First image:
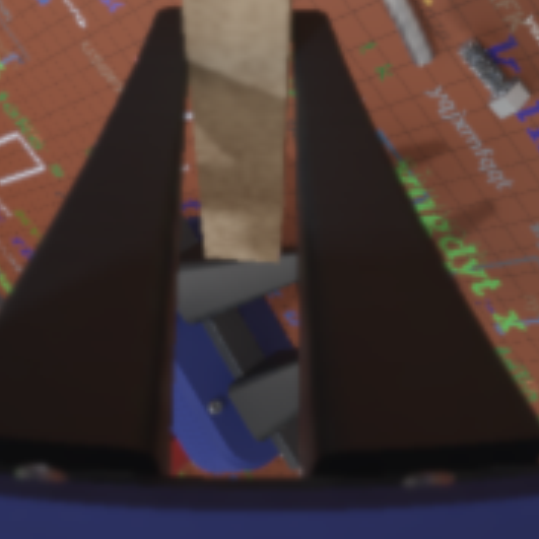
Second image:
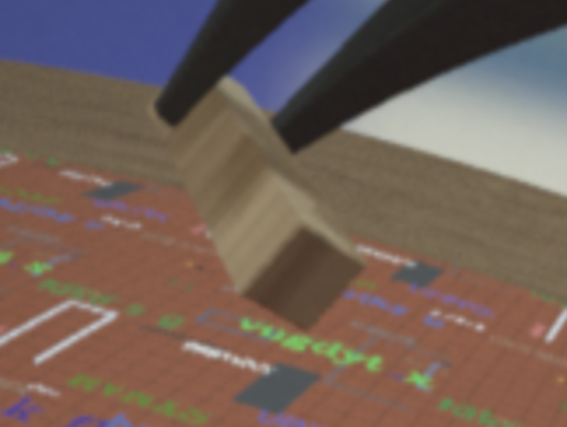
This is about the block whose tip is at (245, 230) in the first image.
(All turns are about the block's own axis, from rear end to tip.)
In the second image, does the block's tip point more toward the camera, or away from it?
toward
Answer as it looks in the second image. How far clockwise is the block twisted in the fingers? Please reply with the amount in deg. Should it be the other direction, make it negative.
-5
